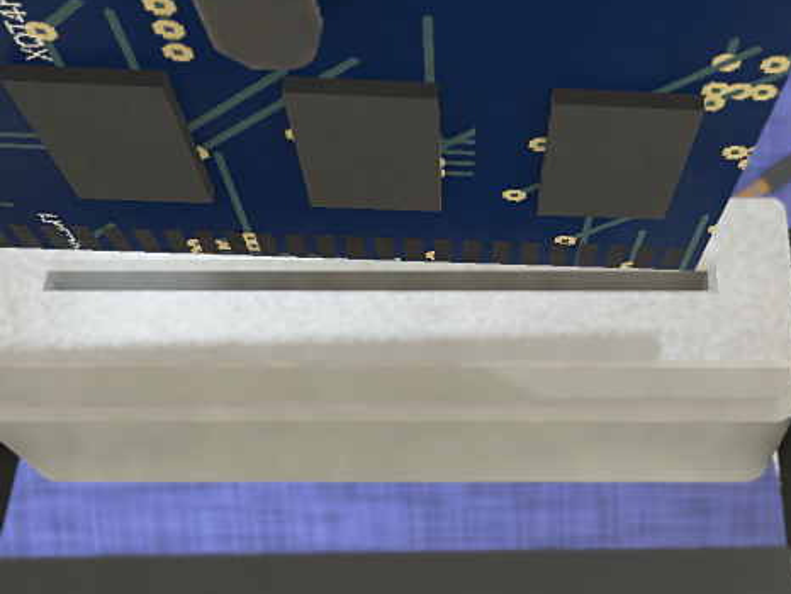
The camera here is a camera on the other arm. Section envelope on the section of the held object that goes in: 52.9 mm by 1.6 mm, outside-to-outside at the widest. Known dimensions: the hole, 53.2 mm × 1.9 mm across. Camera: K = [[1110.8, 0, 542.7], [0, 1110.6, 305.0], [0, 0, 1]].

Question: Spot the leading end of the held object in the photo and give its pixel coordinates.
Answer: (323, 249)
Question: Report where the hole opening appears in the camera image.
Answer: (375, 276)
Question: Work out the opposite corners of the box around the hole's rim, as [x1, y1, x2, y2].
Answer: [44, 266, 705, 287]
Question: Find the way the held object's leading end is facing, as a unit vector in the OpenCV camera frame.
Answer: [-0.07, 0.38, 0.92]
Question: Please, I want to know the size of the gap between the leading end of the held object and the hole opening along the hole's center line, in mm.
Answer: 10
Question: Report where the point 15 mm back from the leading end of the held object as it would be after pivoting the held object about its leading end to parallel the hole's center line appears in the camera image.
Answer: (279, 119)
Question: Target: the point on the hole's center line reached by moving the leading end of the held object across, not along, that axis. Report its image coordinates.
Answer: (357, 211)
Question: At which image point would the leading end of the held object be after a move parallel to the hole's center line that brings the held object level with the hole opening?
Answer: (345, 311)
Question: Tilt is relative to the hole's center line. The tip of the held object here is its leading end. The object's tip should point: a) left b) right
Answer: b
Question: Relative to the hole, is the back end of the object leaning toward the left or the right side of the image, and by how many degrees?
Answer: Toward the right side, 2 degrees
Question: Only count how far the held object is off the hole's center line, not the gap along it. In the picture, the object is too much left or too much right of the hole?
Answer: Too much left
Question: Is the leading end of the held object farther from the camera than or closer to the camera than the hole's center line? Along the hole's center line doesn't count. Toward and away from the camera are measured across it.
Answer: Closer
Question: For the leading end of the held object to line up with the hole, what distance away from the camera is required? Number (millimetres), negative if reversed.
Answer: 2
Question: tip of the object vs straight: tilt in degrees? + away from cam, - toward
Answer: +6°
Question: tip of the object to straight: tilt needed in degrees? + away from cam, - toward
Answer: -6°
